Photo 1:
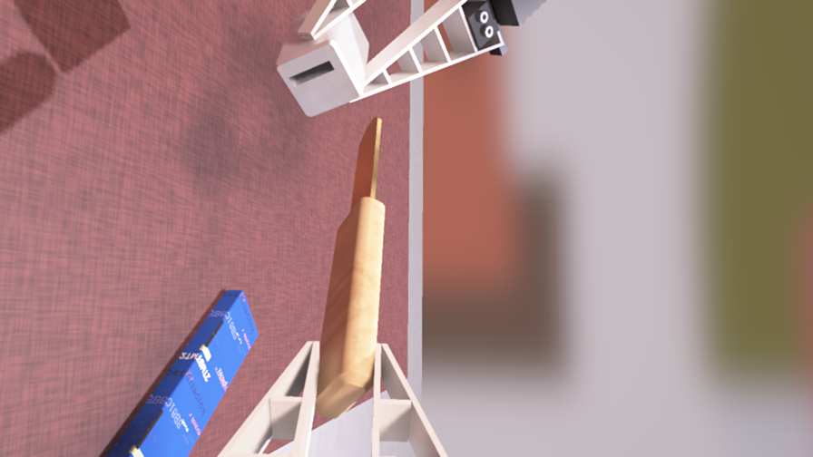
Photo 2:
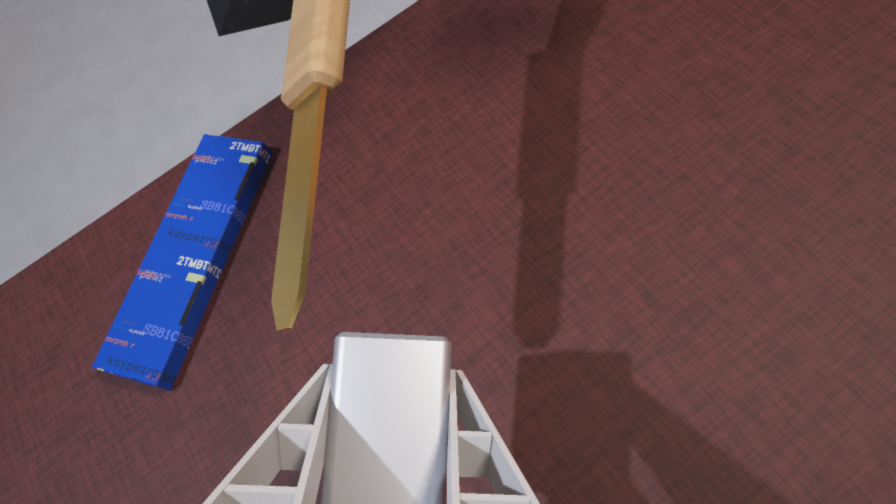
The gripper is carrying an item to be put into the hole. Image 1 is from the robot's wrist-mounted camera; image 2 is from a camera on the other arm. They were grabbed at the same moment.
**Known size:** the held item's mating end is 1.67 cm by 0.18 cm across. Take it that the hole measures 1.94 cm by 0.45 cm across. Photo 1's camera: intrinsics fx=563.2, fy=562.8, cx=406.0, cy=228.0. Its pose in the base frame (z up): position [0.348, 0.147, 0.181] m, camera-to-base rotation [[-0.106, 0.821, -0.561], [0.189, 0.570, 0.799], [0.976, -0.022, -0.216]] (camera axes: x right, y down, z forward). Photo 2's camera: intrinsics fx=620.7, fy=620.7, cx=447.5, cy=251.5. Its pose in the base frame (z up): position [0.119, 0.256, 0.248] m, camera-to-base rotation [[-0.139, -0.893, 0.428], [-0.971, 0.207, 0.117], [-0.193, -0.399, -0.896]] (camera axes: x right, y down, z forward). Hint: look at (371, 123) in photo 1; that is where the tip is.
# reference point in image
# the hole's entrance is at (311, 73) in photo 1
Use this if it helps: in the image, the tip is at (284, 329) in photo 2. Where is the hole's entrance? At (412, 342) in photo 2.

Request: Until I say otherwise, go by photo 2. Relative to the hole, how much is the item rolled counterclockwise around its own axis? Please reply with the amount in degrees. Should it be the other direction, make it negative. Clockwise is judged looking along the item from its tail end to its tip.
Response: 34

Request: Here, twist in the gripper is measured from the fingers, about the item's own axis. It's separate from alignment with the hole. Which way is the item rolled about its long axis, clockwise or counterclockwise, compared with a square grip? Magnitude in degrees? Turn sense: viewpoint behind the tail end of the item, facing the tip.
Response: Clockwise, 28 degrees

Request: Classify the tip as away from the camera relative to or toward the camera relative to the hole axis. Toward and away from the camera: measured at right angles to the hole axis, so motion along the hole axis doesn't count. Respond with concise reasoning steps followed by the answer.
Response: Photo 2: tip at (284, 329), hole at (412, 342)
Photo 1: tip at (371, 123), hole at (311, 73)
Let g be the gap along the axis, d the offset away from photo 2's camera, and s the offset to the right in photo 2
s ≈ -32.1 mm
In photo 2 it looks 1.6 mm out along the axis: 0.99 g - 0.12 d - 0.01 s = 1.6
In photo 1 it looks 11.9 mm out along the axis: 0.48 g + 0.68 d - 0.55 s = 11.9
Solving: g = 0.2 mm, d = -8.6 mm
Final answer: Toward

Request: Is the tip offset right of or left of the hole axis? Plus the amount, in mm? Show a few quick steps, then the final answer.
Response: Tip at (284, 329), hole at (412, 342)
Gap along the axis ≈ 0.2 mm
Pushed straight in, it lands at (283, 330)
Its miss has a component of 128.5 px left
Scale that way ≈ 4.0 px/mm
Offset = 128.5 / 4.0 = 32.1 mm
Final answer: Left, 32.1 mm
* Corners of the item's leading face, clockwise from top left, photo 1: (374, 116), (376, 117), (368, 129), (366, 128)
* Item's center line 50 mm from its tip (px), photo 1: (363, 194)
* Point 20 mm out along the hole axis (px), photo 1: (304, 98)
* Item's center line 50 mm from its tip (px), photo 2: (305, 141)
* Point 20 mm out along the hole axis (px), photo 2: (416, 268)
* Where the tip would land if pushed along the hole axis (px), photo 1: (371, 122)

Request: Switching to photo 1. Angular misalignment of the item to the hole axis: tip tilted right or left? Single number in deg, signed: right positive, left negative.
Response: 0

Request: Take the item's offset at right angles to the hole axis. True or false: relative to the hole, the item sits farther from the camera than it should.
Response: True

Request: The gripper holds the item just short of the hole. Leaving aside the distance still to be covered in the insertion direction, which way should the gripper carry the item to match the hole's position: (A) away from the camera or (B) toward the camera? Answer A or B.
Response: B
